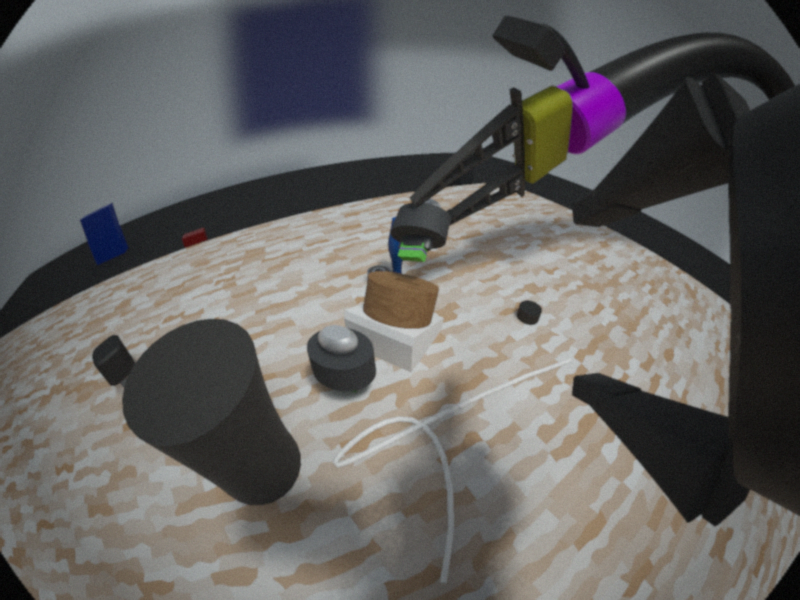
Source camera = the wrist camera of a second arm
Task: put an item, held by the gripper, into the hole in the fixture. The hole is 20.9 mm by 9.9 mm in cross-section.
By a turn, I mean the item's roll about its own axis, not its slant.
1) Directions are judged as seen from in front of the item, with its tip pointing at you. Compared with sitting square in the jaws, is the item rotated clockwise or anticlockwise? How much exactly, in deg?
8° anticlockwise
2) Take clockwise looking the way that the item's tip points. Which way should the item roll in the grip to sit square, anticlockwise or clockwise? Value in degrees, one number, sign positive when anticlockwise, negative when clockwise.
8
